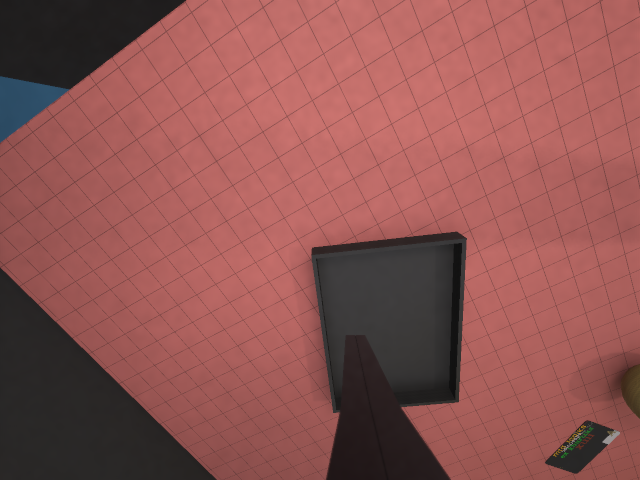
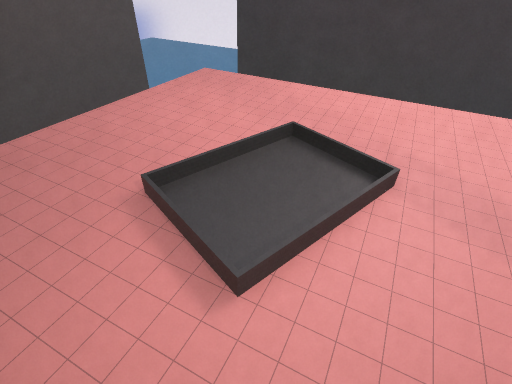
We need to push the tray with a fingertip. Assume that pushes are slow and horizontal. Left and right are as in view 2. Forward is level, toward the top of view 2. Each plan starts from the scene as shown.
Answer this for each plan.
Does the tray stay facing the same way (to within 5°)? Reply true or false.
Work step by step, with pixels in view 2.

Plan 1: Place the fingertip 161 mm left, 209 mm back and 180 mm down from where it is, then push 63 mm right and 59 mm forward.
Center of mass: (274, 185)
Path: (145, 255) to (238, 204)
Looking along the push, its line passes 2 mm right of the center of mass.
That leaves almost no lever to turn it.
Answer: true

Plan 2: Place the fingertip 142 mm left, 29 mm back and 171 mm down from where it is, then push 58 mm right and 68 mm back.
Center of mass: (274, 185)
Path: (206, 132) to (254, 163)
Looking along the push, its line passes 1 mm right of the center of mass.
That leaves almost no lever to turn it.
Answer: true
